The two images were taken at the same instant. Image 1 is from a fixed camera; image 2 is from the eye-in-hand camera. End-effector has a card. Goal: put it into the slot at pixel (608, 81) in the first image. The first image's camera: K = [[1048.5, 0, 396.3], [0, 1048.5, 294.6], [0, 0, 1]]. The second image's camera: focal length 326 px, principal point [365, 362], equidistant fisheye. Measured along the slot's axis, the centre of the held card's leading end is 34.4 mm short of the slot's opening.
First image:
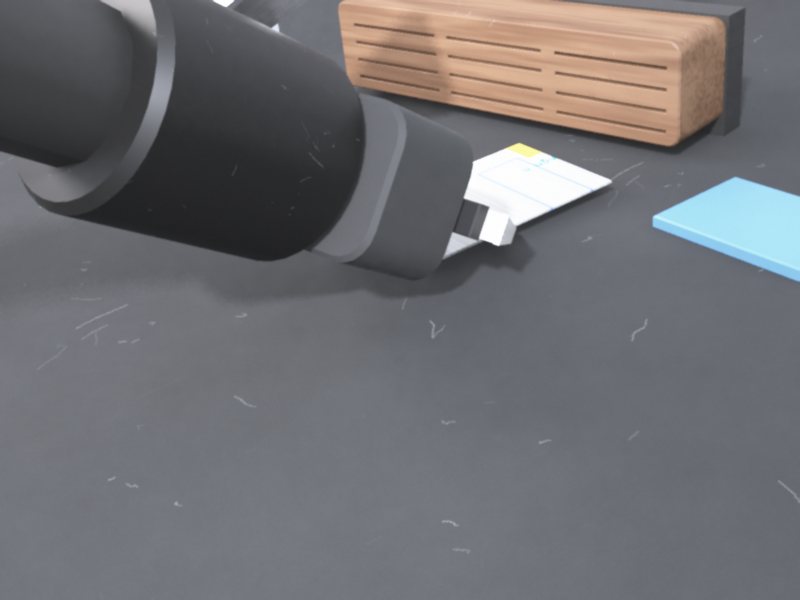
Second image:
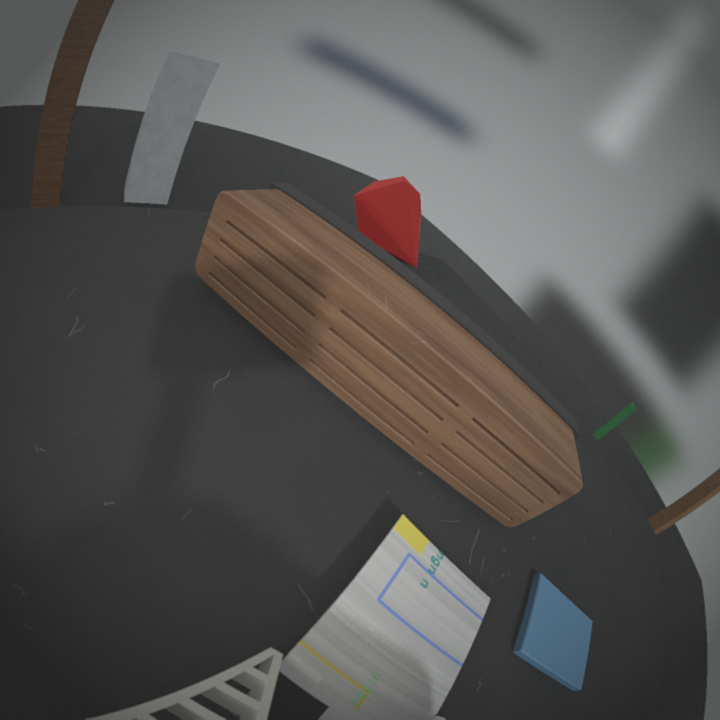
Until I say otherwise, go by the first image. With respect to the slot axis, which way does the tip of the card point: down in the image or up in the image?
Down
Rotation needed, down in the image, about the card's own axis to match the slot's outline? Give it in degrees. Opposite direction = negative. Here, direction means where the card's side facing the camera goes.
-2
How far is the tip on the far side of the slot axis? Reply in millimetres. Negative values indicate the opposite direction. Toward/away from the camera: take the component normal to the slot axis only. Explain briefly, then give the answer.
The first image: tip at [563, 162], slot at [608, 81]
The second image: tip at [449, 561], slot at [503, 471]
Let g be the gap along the axis, d the offset away from the first image's camera, and s the offset downward in the first image
s ≈ 19.9 mm
In the first image it looks 30.3 mm out along the axis: 0.61 g + 0.79 d - 0.03 s = 30.3
In the second image it looks 36.0 mm out along the axis: 0.69 g - 0.15 d + 0.7 s = 36.0
Solving: g = 34.7 mm, d = 12.3 mm
So: 12.3
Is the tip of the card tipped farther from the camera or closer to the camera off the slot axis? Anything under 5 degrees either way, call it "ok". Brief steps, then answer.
If it were straight, the card would be seen about 42° from end-on
It's seen about 51° from end-on
Its back end leans 51 - 42 = 9° farther from the camera, so its tip points closer to the camera
So: Closer
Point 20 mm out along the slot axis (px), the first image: [581, 96]
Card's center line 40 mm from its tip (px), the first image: [489, 194]
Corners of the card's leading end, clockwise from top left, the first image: [521, 144], [609, 179], [609, 181], [521, 146]
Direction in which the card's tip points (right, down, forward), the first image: [0.81, -0.37, 0.46]
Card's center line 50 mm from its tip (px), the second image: [383, 672]
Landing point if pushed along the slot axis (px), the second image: [465, 496]
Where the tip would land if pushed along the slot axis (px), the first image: [610, 134]
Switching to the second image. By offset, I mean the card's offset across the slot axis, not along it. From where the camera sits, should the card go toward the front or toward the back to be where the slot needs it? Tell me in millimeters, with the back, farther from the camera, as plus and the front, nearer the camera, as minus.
-18.1 mm
